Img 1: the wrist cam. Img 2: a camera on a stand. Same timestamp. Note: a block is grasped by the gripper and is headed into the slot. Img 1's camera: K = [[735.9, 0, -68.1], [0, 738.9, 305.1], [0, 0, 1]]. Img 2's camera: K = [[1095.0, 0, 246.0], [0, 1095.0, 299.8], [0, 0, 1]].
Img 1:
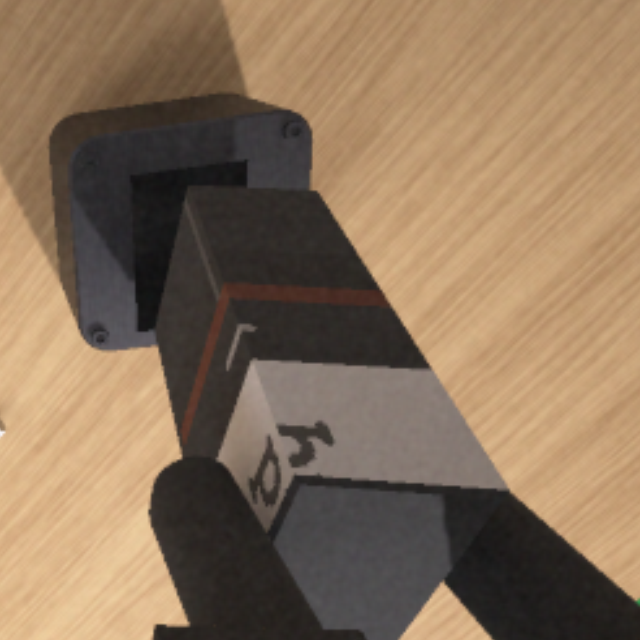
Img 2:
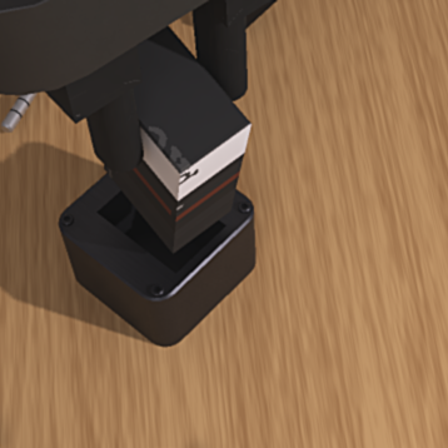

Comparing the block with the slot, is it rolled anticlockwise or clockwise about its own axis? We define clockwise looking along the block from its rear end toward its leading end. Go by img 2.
clockwise
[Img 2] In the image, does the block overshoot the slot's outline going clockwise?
Yes.
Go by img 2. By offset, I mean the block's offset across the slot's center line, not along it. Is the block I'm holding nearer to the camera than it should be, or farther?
It's farther than it should be.
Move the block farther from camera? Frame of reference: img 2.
No
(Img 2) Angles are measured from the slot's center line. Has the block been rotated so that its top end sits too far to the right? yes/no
yes
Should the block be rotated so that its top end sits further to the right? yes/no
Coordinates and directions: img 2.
no
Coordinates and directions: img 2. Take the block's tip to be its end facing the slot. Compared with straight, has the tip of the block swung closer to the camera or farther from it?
farther
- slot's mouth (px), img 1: [189, 250]
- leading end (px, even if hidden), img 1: [228, 264]
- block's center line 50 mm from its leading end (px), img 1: [284, 407]
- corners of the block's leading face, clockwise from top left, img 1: [190, 186], [310, 191], [261, 332], [158, 326]
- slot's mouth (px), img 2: [161, 218]
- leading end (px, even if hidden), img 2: [167, 190]
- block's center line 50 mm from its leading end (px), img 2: [170, 141]
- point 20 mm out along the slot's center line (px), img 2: [156, 190]
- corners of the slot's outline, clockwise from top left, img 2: [96, 212], [147, 167], [226, 225], [175, 273]
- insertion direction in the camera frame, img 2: [0.03, 0.49, 0.87]
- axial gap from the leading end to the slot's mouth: 13.7 mm
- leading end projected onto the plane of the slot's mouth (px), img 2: [170, 210]
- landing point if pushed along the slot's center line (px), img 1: [210, 247]
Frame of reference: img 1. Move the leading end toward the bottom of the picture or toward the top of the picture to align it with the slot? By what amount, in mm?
down, 0.8 mm
